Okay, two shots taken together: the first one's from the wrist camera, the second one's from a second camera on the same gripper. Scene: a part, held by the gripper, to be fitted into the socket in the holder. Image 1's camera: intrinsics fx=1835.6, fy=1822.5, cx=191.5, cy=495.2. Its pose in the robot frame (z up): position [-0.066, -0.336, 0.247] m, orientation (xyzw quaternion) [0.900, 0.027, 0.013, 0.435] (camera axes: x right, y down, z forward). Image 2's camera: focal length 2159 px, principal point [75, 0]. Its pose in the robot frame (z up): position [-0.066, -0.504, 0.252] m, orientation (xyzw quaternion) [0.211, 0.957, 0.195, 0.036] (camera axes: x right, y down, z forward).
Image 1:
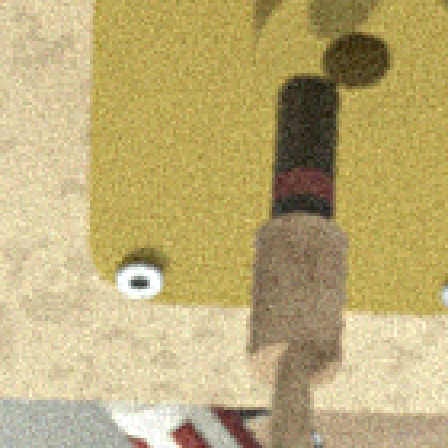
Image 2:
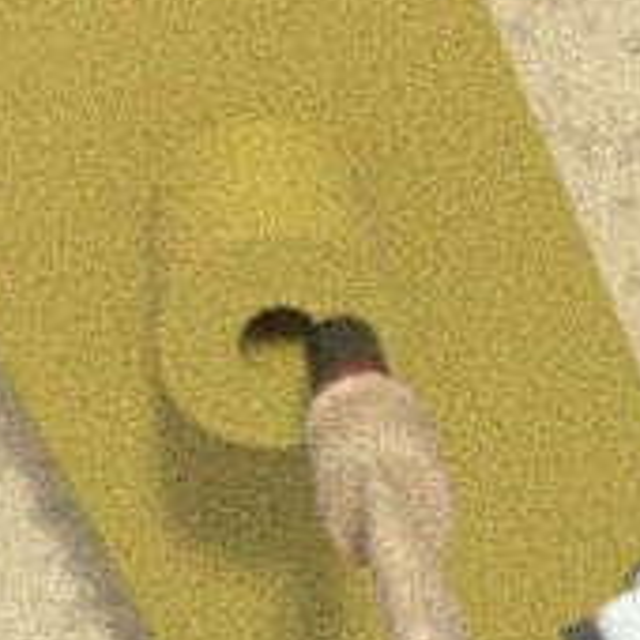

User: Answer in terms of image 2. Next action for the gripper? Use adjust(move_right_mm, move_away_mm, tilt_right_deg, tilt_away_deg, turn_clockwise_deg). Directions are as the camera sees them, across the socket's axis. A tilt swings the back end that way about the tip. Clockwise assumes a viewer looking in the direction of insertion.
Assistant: adjust(-3.8, 1.1, -1, 12, 0)
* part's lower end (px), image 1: [309, 93]
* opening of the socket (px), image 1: [356, 61]
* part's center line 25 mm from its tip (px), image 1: [293, 364]
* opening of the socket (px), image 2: [280, 342]
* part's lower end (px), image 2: [341, 349]
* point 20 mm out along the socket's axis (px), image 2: [315, 527]
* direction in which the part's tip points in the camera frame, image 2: [0.02, -0.19, 0.98]
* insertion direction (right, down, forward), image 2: [-0.01, -0.39, 0.92]
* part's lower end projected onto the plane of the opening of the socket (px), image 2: [333, 316]
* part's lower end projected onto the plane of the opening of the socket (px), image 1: [307, 62]
